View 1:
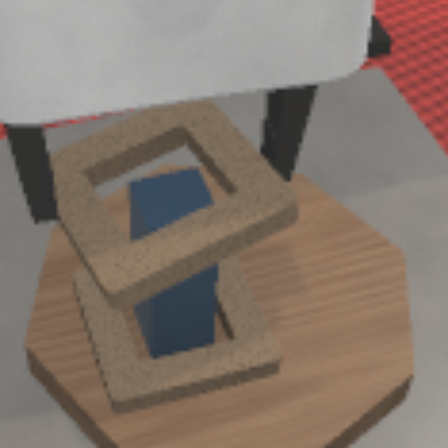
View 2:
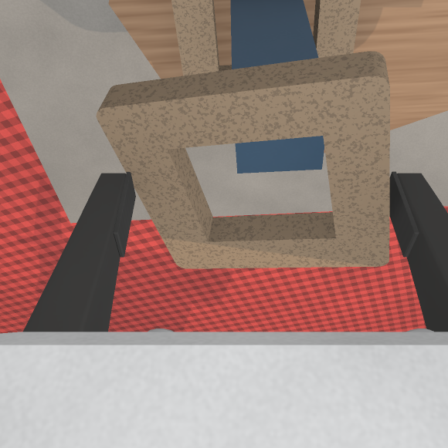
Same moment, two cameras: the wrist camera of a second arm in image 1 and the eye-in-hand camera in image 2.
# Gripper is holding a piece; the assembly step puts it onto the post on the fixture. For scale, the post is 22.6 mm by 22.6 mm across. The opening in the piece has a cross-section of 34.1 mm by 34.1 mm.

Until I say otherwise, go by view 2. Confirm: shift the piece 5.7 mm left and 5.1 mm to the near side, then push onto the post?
Not yet. That move goes the wrong way. Swing the piece's tail end 9° right, pivoting on its leading end. Roll it 10° clockwise, as seen from its tail end. Move the piece 5.7 mm right and 5.1 mm to the near side. Then slide it straight on.
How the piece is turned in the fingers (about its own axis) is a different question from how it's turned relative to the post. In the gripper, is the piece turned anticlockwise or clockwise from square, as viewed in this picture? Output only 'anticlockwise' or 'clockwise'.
anticlockwise
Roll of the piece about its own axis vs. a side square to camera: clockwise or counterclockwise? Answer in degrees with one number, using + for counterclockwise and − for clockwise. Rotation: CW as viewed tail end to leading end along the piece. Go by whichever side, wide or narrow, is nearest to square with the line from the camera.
16
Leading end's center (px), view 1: (162, 200)
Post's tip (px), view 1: (173, 197)
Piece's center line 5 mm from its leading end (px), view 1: (159, 189)
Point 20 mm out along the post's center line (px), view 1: (173, 147)
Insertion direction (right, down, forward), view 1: [0.02, 0.65, 0.76]
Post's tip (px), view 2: (280, 139)
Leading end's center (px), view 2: (260, 170)
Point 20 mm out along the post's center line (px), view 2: (287, 198)
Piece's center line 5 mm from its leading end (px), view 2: (258, 185)
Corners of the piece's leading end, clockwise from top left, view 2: (104, 85), (385, 48), (386, 239), (184, 245)
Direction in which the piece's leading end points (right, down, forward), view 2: [0.15, -0.72, 0.68]
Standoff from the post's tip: 5.3 mm
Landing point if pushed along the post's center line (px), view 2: (259, 156)
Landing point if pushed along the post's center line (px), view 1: (162, 213)
